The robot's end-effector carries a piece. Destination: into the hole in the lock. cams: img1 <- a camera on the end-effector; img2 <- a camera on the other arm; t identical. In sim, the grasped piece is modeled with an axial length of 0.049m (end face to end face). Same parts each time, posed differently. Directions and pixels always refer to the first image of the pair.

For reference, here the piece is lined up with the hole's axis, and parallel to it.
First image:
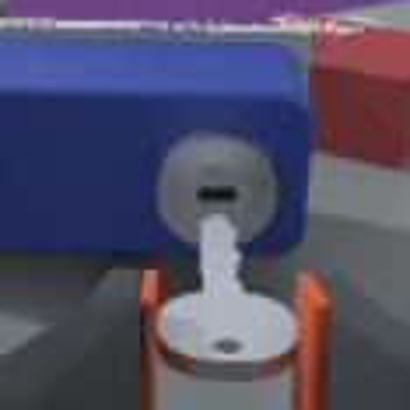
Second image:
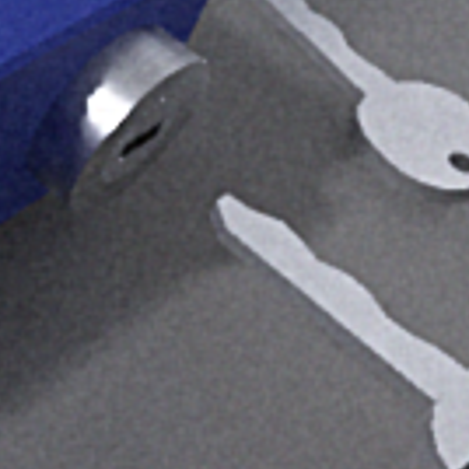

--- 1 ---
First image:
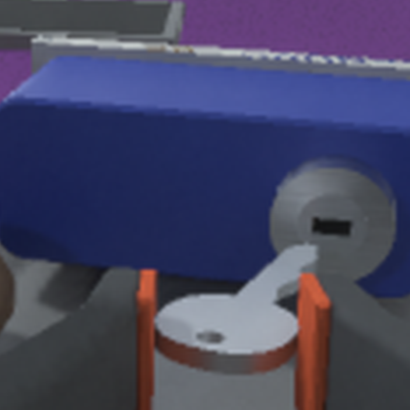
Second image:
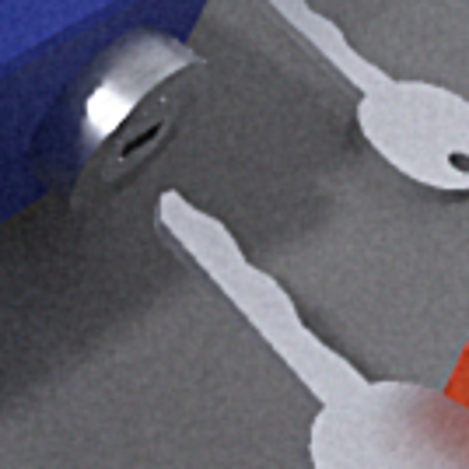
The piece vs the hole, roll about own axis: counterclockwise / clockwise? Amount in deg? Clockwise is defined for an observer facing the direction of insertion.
0.0 degrees
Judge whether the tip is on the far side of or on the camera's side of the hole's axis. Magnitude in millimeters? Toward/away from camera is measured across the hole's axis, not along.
2 mm to the far side
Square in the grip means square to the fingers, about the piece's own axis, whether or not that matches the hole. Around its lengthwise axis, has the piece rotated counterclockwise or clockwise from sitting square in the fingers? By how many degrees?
1.3 degrees clockwise
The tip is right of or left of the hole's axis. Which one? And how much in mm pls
2 mm left
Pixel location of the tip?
(311, 251)
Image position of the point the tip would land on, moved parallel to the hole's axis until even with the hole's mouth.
(314, 236)
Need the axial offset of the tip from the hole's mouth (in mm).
7

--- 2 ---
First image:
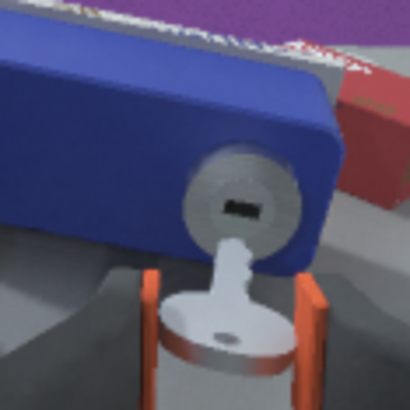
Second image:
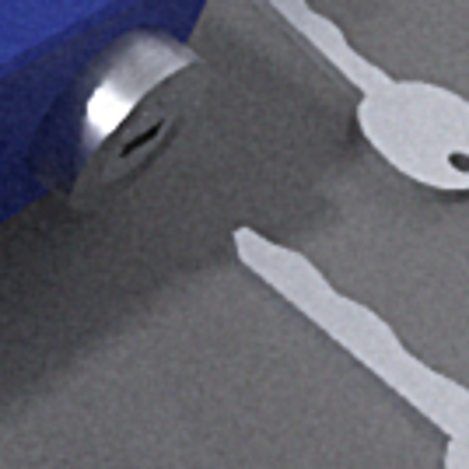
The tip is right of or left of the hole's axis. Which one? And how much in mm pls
2 mm left
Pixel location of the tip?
(236, 245)
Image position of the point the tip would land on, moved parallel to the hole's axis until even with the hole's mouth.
(232, 209)
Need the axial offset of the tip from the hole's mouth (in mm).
15

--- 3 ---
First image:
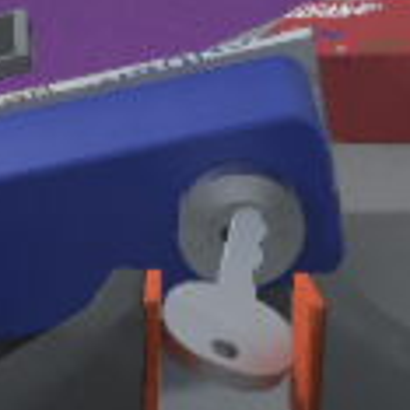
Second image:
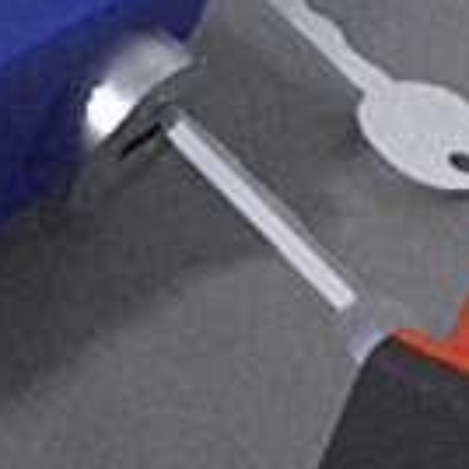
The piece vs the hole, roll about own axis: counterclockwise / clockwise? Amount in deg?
32.0 degrees clockwise
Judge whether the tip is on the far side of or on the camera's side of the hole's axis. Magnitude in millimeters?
3 mm to the camera's side
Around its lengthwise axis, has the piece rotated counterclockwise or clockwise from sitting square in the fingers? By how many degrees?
17.8 degrees clockwise
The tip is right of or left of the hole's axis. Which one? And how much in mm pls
2 mm right
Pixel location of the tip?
(253, 214)
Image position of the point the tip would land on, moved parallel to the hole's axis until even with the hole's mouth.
(253, 213)
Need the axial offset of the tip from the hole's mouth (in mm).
0

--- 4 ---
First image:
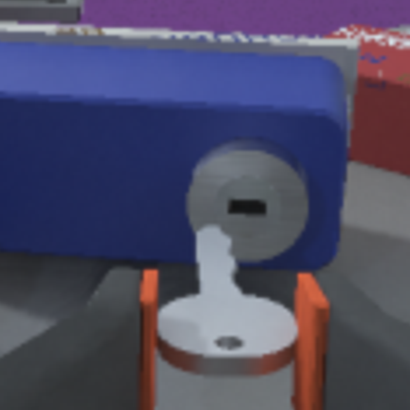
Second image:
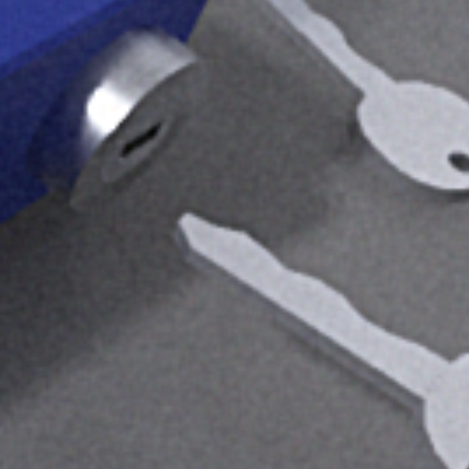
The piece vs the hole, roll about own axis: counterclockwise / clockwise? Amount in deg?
0.5 degrees counterclockwise
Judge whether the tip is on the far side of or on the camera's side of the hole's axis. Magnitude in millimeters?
1 mm to the far side
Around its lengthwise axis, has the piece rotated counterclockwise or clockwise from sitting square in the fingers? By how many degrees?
0.4 degrees counterclockwise
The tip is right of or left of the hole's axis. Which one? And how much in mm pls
5 mm left
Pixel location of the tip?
(212, 231)
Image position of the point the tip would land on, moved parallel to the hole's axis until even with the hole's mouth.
(217, 207)
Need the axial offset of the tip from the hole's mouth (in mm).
11
